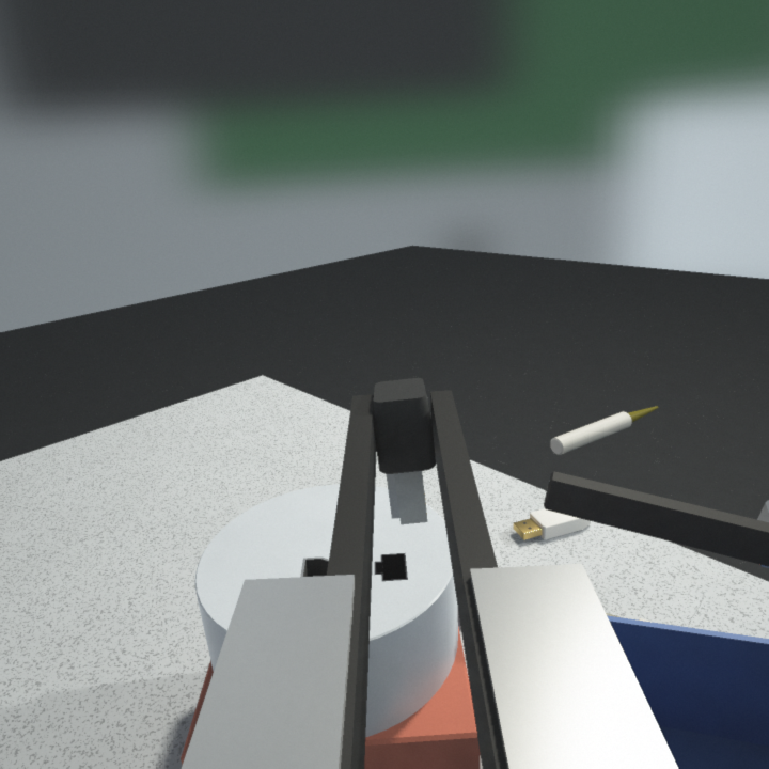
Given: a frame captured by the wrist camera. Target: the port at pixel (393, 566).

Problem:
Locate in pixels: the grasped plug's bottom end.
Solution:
(413, 512)
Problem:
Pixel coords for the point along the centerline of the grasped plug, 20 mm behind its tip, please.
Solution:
(404, 438)
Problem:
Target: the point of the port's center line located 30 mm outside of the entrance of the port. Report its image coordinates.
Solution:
(388, 484)
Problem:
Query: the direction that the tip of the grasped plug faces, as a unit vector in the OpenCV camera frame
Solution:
[0.12, 0.95, 0.29]
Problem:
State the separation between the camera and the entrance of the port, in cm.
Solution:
19.8 cm
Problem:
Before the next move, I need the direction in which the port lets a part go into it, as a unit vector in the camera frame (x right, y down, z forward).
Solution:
[0.06, 0.93, 0.37]
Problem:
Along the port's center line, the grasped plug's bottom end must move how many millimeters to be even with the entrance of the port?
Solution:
37 mm
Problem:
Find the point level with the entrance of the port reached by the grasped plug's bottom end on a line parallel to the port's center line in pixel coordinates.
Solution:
(419, 627)
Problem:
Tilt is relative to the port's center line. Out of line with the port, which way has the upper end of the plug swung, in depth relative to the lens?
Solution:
Away from the lens
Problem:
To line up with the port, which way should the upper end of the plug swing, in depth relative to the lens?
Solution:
Toward the lens
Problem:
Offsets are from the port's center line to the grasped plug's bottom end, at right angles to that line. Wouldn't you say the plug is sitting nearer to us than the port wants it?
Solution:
Yes
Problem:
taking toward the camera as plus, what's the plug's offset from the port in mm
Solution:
+26 mm
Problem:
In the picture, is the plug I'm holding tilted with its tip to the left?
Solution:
No
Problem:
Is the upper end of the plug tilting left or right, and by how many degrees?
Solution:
Left, 3 degrees
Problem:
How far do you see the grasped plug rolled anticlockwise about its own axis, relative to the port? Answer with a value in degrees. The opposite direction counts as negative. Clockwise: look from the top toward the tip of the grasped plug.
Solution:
-2
